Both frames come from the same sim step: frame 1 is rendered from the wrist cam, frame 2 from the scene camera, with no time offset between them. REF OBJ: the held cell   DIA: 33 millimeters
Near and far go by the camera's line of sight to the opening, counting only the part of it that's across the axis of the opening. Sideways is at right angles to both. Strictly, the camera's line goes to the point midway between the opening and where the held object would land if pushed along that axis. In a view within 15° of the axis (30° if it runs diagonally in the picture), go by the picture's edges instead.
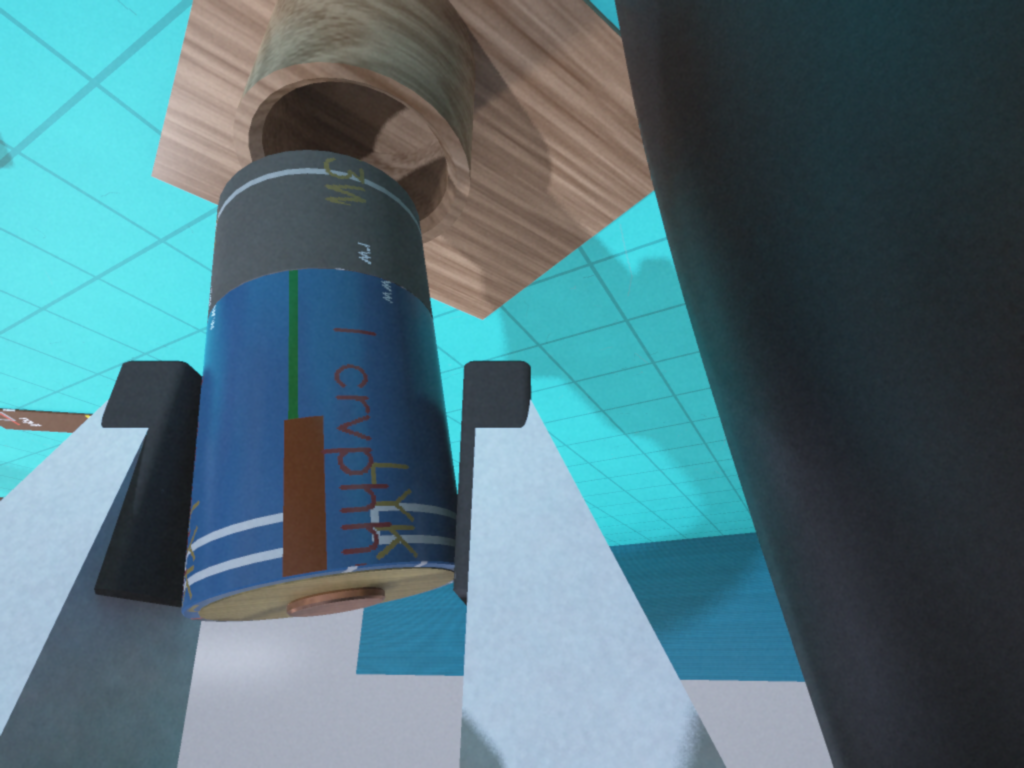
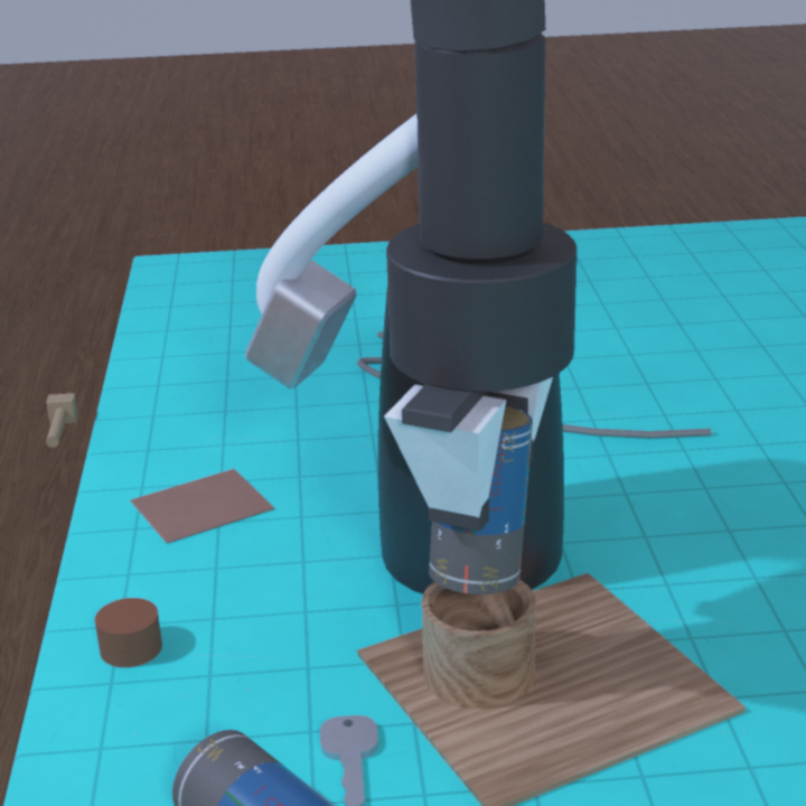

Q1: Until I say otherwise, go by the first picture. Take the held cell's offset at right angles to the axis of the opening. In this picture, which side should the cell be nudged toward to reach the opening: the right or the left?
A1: It should be nudged toward the right.
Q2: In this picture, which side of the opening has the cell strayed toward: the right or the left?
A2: It has strayed toward the left.
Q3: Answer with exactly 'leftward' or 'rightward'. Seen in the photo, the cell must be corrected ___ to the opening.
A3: rightward
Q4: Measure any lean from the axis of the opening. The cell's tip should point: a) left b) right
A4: b
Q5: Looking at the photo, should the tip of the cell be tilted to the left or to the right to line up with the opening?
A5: To the right.
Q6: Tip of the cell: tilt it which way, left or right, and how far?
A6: 10° to the right
